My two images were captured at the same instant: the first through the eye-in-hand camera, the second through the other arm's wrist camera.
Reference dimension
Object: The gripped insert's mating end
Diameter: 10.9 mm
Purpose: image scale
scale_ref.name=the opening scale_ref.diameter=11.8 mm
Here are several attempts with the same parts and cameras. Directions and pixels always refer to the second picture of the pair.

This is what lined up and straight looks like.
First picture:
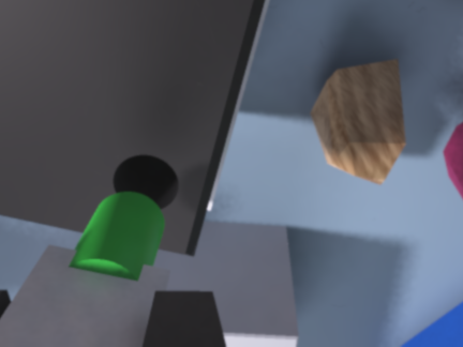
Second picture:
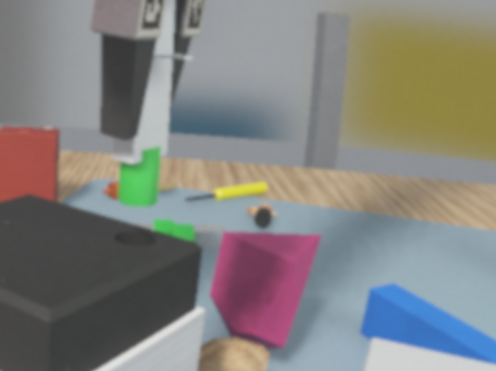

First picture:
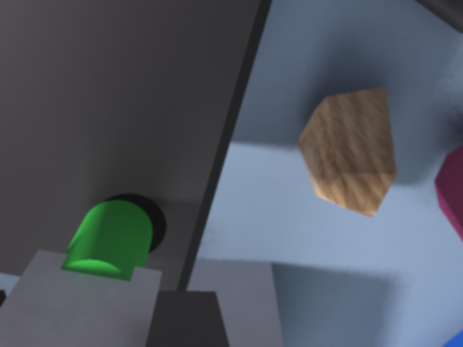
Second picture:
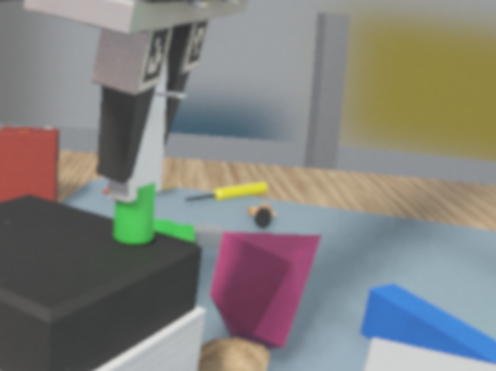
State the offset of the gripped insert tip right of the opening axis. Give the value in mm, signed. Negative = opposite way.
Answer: -0.5

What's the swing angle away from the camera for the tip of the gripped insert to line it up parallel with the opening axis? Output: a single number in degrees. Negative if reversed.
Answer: 1

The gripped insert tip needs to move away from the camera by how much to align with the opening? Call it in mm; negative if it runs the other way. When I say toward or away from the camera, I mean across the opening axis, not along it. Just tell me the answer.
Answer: 1.5

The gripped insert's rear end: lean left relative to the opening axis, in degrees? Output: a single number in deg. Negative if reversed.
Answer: 1
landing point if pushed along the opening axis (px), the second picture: [133, 240]

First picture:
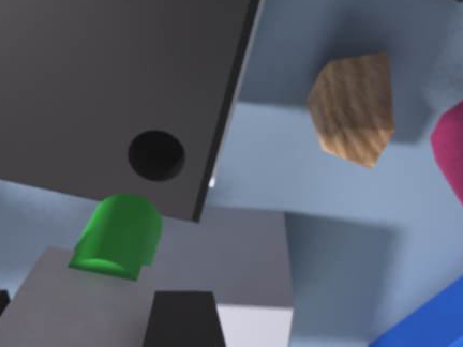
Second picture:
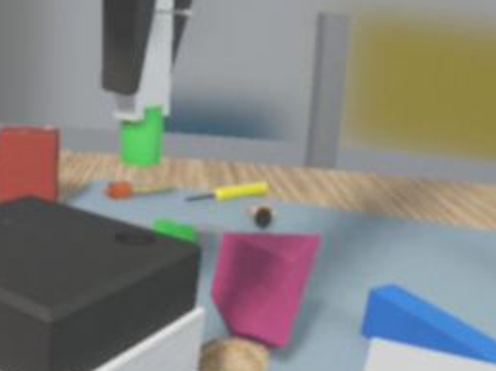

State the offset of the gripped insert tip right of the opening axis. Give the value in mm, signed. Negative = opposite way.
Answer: 0.1

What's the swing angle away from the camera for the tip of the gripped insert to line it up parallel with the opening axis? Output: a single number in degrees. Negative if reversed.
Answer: 1

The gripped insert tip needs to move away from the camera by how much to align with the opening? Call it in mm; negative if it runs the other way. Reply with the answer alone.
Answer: 0.1

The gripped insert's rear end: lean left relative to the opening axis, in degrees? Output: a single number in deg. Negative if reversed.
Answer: 1
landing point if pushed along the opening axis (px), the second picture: [135, 238]

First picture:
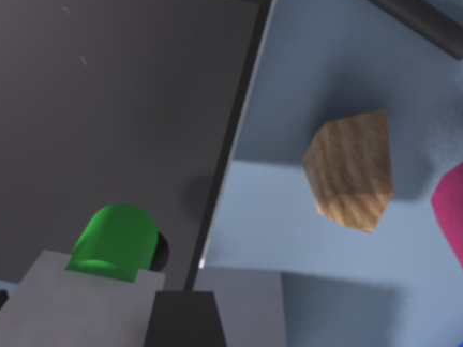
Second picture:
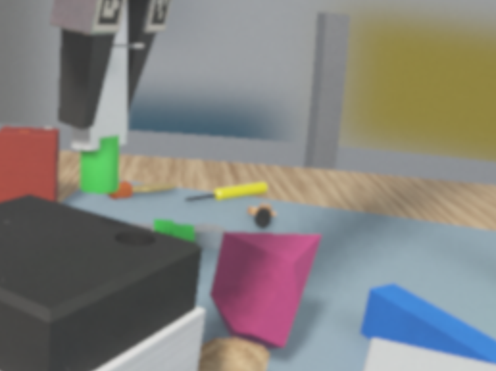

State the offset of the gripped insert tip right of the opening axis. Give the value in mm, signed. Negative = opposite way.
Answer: -10.7

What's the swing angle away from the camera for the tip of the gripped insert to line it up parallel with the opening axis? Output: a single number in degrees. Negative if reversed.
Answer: 3

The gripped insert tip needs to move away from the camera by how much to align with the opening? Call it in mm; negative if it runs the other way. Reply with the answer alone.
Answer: -5.5

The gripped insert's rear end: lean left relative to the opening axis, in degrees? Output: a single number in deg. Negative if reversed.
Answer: 2
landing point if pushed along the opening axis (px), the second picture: [97, 229]

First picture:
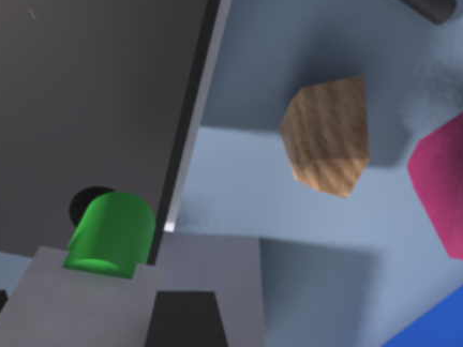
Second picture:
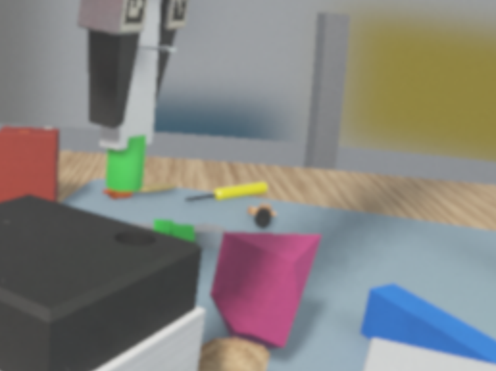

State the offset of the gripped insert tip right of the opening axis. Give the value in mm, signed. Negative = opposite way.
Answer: -4.1

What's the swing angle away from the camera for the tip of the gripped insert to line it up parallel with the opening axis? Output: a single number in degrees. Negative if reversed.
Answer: 1

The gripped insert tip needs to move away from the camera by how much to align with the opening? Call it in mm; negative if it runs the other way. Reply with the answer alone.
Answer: -9.4

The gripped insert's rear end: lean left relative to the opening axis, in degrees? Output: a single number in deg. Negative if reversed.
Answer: -1
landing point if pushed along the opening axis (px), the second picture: [121, 226]

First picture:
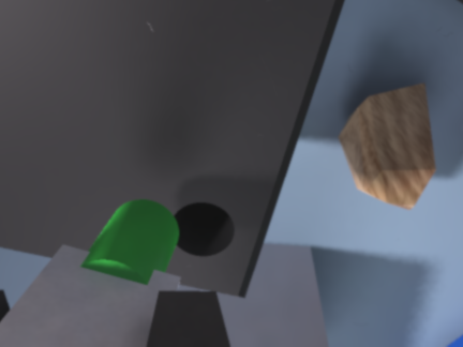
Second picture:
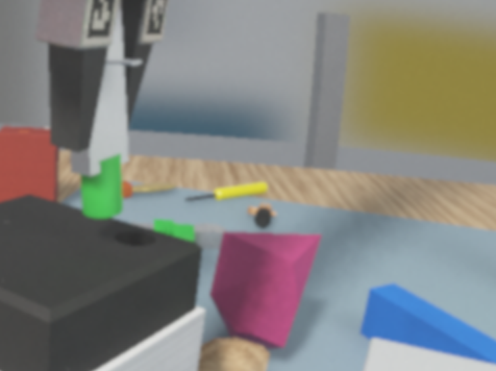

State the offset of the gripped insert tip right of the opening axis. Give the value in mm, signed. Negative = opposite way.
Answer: -9.2

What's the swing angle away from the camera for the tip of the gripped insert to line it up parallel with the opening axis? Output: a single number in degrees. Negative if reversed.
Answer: -2

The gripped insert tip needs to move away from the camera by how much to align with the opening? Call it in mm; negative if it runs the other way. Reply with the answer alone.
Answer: 4.8

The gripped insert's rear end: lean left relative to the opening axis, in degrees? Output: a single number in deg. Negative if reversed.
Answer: 5
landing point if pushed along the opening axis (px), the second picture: [101, 242]
